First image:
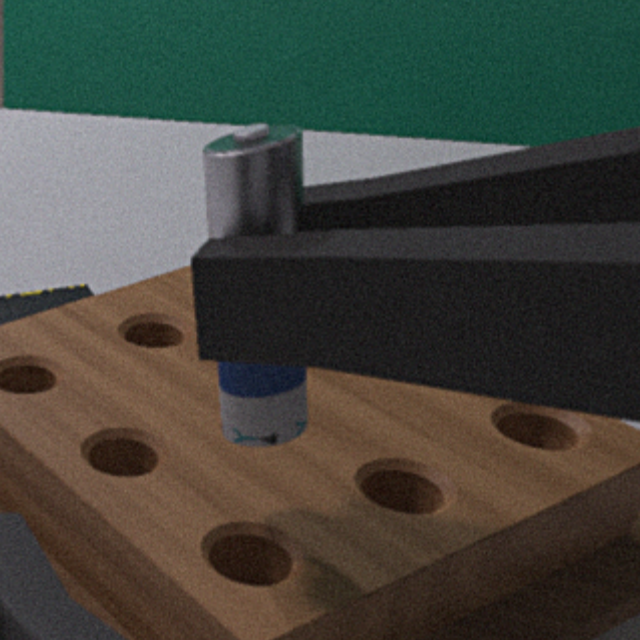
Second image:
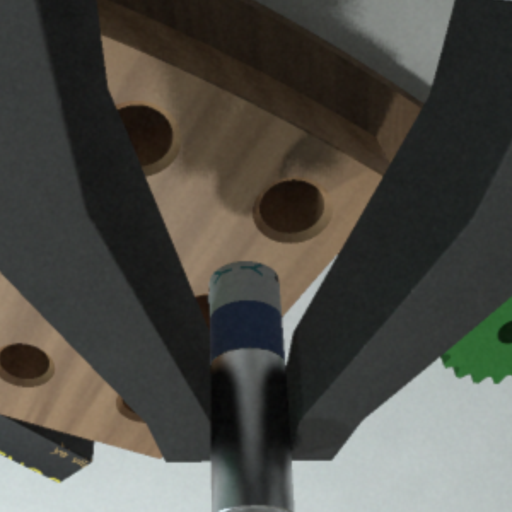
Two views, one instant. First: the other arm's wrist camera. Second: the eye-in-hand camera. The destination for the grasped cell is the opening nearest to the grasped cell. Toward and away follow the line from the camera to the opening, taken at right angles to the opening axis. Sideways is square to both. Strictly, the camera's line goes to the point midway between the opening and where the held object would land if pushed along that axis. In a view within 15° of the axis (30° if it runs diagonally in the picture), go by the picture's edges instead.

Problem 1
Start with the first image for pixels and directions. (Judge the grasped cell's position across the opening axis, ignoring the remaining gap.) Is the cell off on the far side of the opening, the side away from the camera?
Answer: Yes

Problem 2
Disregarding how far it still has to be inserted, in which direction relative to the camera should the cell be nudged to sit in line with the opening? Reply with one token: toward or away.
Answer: toward

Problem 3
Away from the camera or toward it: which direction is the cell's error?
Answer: Away from the camera.

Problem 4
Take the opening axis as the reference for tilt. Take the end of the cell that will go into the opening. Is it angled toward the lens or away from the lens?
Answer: Toward the lens

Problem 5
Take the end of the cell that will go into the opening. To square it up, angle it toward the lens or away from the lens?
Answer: Away from the lens

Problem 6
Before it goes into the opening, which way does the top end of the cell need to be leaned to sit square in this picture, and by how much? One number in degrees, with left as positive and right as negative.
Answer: -13°

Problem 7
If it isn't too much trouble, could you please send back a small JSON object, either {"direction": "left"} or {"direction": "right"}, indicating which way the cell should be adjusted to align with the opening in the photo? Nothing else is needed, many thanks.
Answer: {"direction": "right"}

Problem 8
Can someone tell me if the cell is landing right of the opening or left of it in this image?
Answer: It's landing left of it.
